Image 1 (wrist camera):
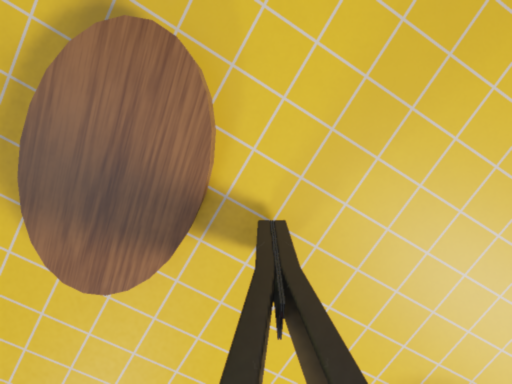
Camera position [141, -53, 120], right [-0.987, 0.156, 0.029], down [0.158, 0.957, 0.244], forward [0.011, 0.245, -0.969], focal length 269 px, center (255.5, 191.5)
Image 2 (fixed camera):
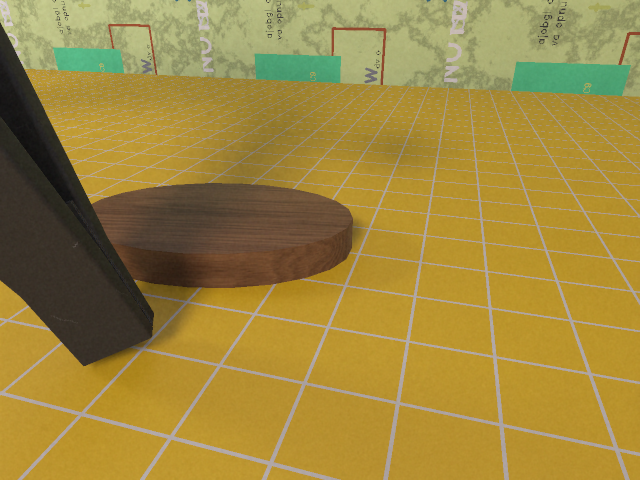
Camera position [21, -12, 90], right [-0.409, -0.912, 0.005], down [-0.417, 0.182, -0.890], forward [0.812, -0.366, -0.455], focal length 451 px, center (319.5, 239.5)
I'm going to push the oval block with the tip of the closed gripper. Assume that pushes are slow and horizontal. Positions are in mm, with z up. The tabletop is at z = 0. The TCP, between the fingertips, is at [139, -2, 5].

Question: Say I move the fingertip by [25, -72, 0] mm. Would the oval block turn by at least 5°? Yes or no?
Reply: Yes

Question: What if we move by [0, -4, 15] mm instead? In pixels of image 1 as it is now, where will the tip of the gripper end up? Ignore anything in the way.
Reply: [272, 242]
